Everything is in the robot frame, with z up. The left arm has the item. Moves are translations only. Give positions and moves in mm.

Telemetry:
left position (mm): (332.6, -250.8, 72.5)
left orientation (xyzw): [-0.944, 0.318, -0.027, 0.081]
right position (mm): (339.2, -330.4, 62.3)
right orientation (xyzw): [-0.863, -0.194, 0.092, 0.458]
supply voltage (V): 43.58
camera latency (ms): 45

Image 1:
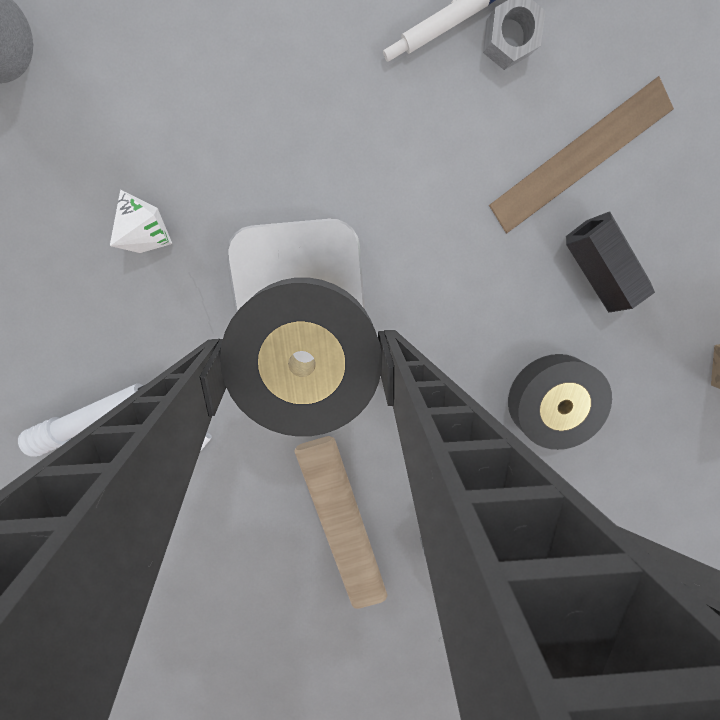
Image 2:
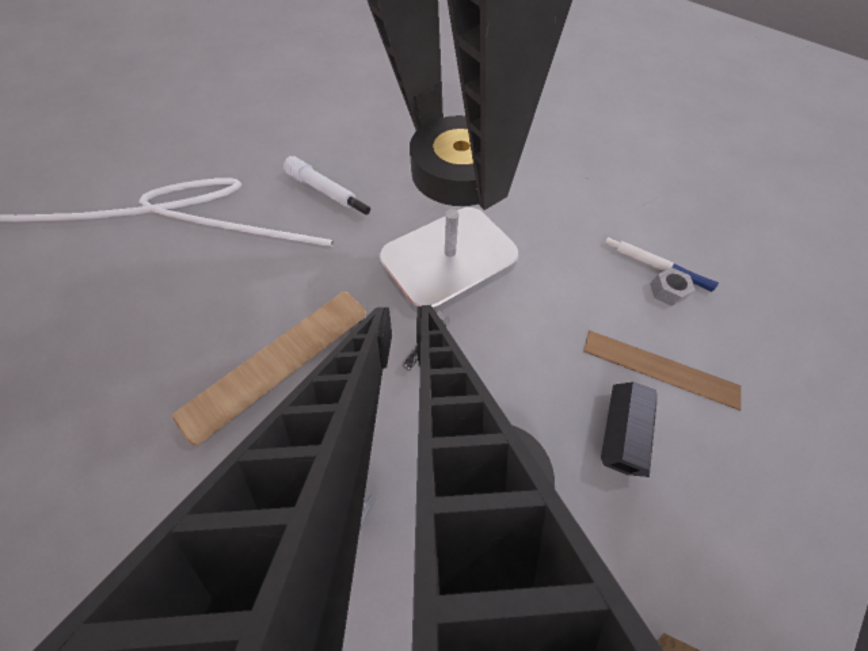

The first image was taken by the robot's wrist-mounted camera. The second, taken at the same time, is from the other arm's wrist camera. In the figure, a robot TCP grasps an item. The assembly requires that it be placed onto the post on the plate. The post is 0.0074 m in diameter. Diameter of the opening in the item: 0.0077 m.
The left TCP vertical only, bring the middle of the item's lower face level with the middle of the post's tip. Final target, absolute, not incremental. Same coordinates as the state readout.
(332.6, -250.8, 44.3)
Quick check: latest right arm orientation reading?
[-0.863, -0.194, 0.092, 0.458]
